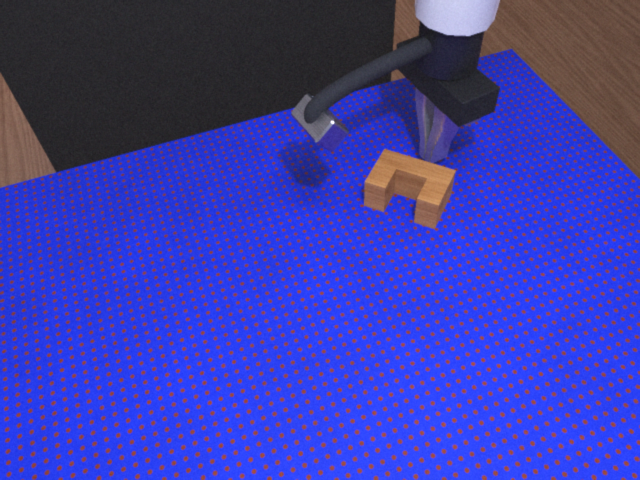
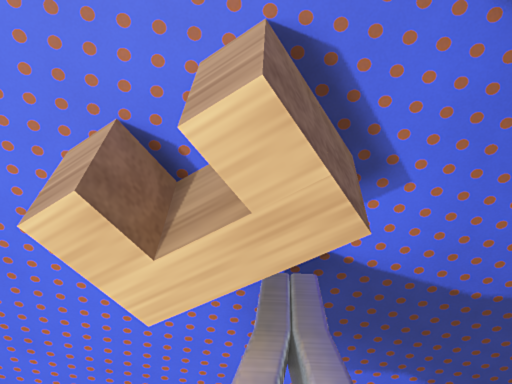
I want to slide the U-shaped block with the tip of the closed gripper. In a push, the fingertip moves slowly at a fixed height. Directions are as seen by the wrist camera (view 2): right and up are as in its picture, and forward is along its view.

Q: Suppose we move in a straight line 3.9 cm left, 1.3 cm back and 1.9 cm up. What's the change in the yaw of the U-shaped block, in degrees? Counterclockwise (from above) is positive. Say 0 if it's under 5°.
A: -28
